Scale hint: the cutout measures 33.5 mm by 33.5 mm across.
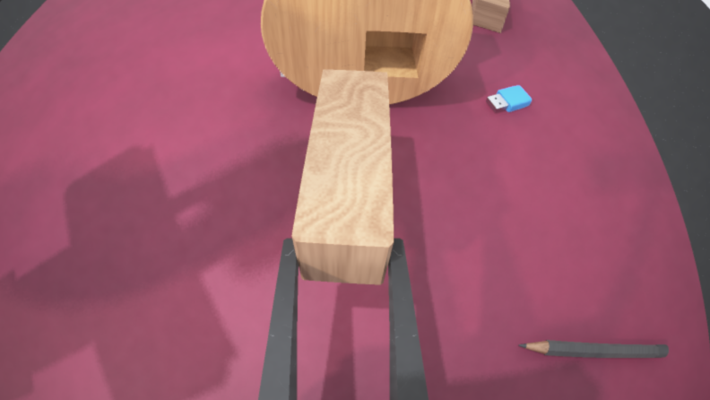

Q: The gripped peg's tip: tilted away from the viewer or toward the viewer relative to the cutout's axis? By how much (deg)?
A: Away, 9°

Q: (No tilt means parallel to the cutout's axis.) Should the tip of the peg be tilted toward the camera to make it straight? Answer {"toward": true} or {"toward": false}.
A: {"toward": true}

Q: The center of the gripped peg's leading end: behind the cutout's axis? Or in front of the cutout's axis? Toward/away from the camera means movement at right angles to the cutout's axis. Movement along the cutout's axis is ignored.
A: In front

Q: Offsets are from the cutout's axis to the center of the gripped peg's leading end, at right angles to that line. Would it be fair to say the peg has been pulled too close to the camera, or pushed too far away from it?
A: pulled

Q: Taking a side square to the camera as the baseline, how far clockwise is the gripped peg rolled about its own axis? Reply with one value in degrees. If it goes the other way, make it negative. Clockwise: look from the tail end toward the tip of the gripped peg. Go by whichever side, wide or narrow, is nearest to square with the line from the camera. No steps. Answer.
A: -2

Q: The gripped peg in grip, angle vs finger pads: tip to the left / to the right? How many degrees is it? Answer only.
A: Right, 4°

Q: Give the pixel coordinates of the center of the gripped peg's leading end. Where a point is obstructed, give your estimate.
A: (354, 94)

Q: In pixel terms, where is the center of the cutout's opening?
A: (393, 55)

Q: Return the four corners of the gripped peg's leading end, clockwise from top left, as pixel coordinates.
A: (325, 70), (384, 72), (380, 117), (327, 114)

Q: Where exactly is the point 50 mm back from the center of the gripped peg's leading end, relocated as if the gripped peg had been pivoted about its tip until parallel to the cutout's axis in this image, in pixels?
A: (355, 179)

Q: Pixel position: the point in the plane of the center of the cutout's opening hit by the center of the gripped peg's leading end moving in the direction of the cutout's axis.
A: (354, 50)

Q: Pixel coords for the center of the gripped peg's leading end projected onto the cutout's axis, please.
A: (399, 99)

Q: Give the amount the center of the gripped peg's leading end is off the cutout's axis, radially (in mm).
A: 23.1 mm
